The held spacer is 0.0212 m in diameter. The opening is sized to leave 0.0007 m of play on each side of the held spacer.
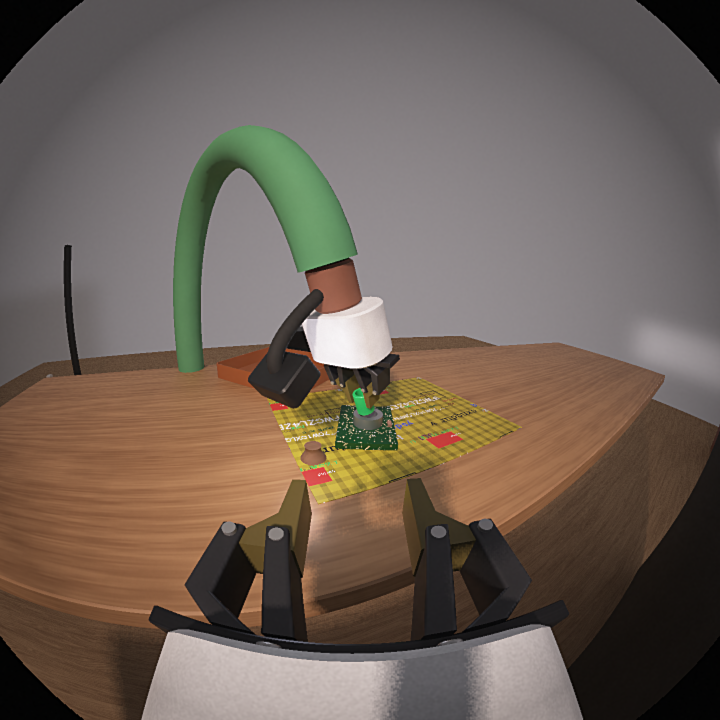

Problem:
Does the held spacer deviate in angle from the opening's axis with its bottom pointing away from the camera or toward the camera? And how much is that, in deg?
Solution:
away, 12.6 degrees

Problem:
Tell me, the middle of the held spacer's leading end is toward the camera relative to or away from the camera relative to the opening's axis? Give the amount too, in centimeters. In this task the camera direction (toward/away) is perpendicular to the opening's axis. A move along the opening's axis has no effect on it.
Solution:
Unclear from this view: probably between 0.90 cm toward and 0.30 cm away. I'd look again from closer, or from another side.

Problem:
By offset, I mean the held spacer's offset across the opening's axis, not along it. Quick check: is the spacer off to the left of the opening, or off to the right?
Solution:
It's off to the left.

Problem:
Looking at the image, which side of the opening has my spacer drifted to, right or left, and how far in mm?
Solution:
Left, 2.8 mm

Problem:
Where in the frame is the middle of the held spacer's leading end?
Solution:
x=366, y=409

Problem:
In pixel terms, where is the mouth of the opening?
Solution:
x=368, y=413

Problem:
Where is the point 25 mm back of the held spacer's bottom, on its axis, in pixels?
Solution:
x=361, y=392

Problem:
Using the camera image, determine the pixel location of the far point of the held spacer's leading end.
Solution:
x=365, y=404

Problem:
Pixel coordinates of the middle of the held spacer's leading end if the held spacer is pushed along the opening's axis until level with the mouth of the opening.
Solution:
x=365, y=414
